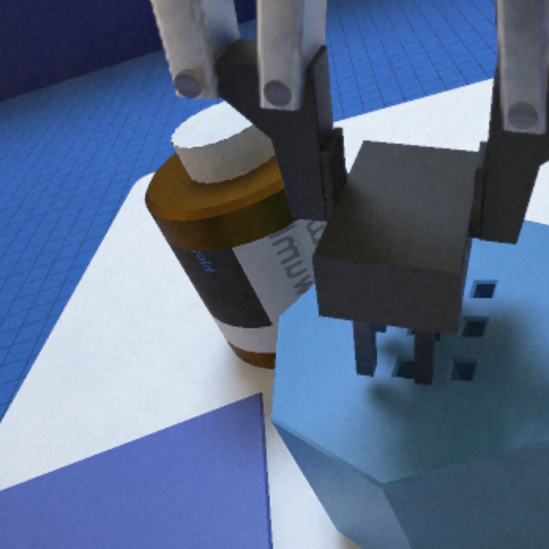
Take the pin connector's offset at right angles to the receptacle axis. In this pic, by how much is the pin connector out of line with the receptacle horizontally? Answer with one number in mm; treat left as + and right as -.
+8.9 mm

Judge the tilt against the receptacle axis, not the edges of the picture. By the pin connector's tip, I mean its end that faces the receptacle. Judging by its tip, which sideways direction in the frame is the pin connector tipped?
Left

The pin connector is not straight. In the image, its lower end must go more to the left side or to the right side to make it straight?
right

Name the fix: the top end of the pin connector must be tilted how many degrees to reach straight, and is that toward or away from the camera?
7.3 degrees away from the camera

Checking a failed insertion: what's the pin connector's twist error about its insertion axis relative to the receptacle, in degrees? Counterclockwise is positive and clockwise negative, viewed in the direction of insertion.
5.3°

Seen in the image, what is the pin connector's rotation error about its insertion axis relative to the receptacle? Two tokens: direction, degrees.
anticlockwise 5.3
